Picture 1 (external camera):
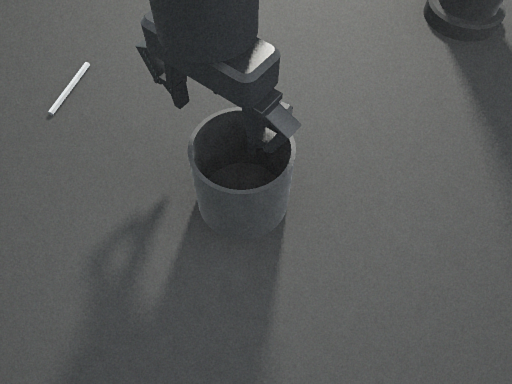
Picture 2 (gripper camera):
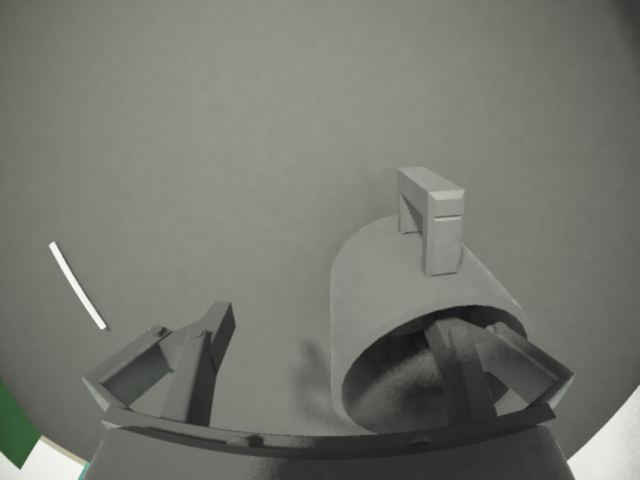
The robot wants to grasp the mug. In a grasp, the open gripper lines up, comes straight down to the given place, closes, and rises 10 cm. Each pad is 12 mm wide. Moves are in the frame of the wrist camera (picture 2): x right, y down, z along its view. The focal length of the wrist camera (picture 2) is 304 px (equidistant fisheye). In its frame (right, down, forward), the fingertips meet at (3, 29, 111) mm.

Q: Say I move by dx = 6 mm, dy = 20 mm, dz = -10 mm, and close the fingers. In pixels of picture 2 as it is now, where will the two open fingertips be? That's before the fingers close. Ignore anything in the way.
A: (245, 373) and (442, 369)

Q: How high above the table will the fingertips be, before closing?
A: 71 mm

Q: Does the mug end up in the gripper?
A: Yes.
